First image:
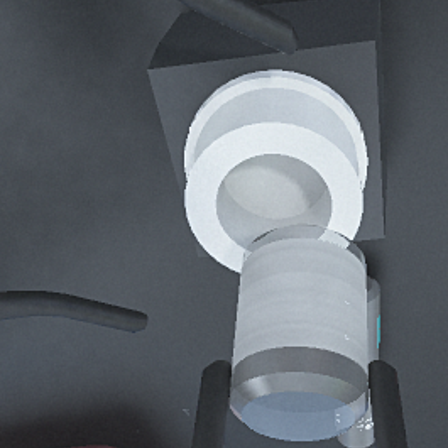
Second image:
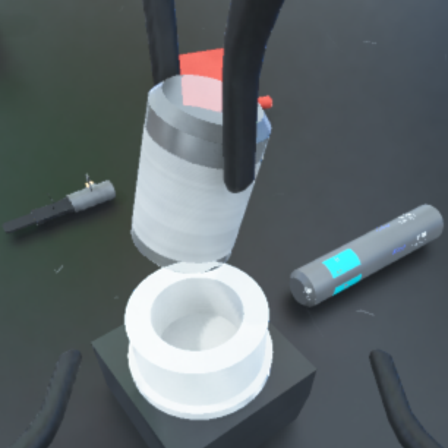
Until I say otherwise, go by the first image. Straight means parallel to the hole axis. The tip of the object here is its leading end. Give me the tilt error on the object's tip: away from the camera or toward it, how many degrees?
Toward the camera, 16°
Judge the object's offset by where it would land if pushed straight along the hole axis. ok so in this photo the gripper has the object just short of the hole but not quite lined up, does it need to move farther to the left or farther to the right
farther to the left
